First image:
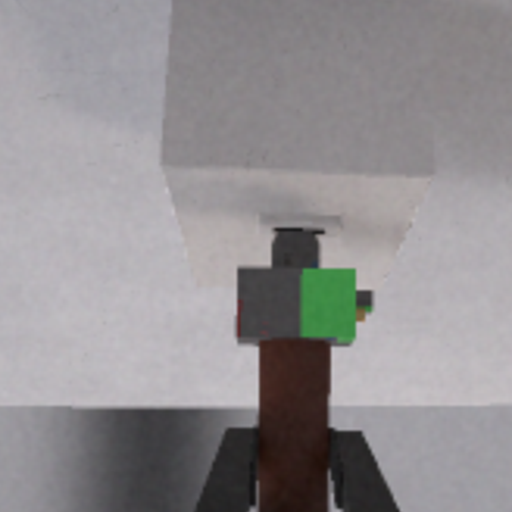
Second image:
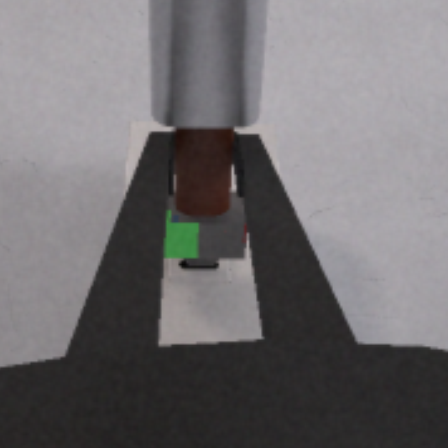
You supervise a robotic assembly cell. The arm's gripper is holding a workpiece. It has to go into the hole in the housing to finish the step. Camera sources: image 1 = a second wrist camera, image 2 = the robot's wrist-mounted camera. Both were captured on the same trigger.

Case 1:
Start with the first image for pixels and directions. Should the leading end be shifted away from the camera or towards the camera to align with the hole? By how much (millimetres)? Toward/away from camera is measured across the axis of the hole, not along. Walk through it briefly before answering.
The first image: leading end at (296, 232), hole at (299, 231)
The second image: leading end at (201, 263), hole at (199, 264)
Let g be the gap along the axis, d the offset away from the first image's camera, and s the offset to the right in the first image
s ≈ -0.5 mm
In the first image it looks 0.2 mm out along the axis: 0.96 g + 0.28 d = 0.2
In the second image it looks 0.3 mm out along the axis: 0.64 g + 0.77 d - 0.04 s = 0.3
Solving: g = 0.1 mm, d = 0.3 mm
Final answer: Towards, 0.3 mm
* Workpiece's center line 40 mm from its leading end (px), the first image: (293, 482)
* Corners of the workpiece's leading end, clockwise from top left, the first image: (278, 231), (314, 231), (314, 233), (278, 233)
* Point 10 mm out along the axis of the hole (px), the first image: (297, 291)
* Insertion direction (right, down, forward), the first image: [0.02, -0.98, 0.19]
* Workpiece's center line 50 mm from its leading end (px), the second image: (205, 81)
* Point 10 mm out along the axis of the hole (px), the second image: (200, 234)
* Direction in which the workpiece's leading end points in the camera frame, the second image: [-0.03, 0.82, 0.57]
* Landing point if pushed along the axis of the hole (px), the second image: (201, 264)
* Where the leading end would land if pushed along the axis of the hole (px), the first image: (296, 231)
